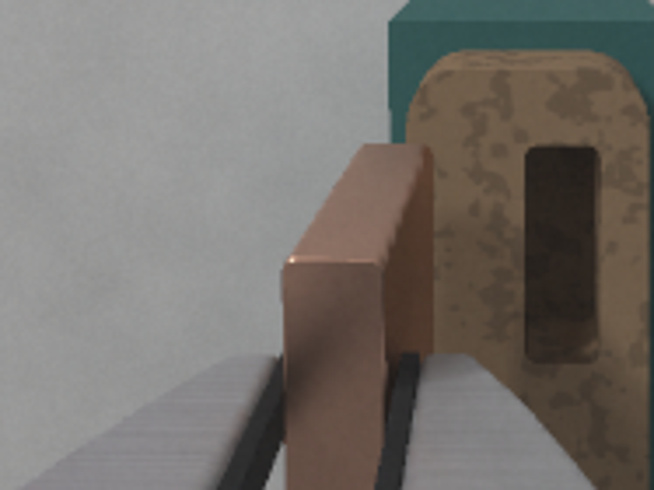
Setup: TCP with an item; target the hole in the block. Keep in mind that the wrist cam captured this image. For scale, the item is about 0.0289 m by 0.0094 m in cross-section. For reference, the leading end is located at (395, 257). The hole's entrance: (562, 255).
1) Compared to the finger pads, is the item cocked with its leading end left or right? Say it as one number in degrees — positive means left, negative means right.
-3
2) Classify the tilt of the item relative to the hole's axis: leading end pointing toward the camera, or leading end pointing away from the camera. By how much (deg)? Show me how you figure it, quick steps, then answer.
If it were straight, the item would be seen about 17° from end-on
It's seen about 19° from end-on
Its tail end leans 19 - 17 = 2° away from the camera, so its leading end points toward the camera
Final answer: 2° toward
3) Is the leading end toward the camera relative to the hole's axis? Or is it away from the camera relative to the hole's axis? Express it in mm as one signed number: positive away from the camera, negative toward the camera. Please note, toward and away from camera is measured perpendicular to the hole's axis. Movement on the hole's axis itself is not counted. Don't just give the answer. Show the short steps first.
Leading end at (395, 257), hole at (562, 255)
Gap along the axis ≈ 14.1 mm
Pushed straight in, it lands at (406, 227)
Its miss has a component of 6.3 px toward the camera
Scale that way ≈ 7.32 px/mm
Offset = 6.3 / 7.32 = 0.9 mm
Final answer: -0.9
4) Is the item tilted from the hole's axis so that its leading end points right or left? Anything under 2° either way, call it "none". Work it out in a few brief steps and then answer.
Leading end at (395, 257)
30 mm back along its center line: (360, 348)
If it were straight, that would be at (366, 339)
The difference has a component of 5.4 px left
At about 9.7 px/mm, that's 5.4 / 9.7 = 0.6 mm
Its tail end leans asin(0.6 / 30) = 1° that way, so its leading end points right
Final answer: none
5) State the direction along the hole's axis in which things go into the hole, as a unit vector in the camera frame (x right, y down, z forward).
[0.03, -0.03, 1.00]
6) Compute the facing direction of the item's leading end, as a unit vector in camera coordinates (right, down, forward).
[0.06, -0.07, 1.00]
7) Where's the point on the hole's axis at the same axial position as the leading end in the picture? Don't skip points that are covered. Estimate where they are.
(565, 286)
